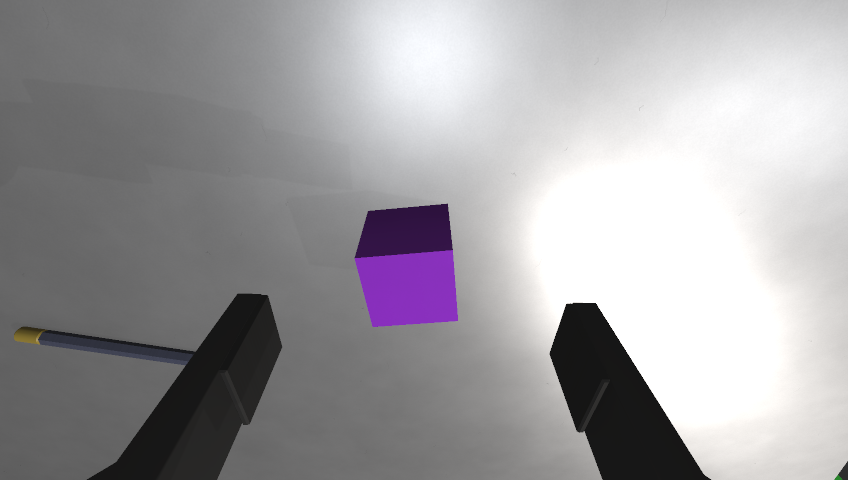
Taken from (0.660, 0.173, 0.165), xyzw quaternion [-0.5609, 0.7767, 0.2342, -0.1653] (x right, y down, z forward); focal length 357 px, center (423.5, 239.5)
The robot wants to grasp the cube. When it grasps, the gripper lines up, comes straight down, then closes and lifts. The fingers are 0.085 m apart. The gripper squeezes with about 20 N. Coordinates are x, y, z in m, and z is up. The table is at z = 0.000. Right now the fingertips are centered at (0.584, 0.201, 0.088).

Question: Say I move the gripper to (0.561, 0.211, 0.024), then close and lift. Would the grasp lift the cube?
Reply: Yes

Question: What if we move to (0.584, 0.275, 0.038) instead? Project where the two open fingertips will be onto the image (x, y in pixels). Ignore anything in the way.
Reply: (172, 276) and (358, 281)

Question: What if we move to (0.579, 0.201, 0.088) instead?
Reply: (286, 334) and (559, 341)

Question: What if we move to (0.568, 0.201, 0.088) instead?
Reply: (301, 355) and (561, 361)

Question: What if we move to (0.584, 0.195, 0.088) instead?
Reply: (293, 318) and (575, 325)

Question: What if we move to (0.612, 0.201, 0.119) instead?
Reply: (140, 342) and (588, 354)

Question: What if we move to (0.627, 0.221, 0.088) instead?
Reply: (115, 224) and (455, 234)
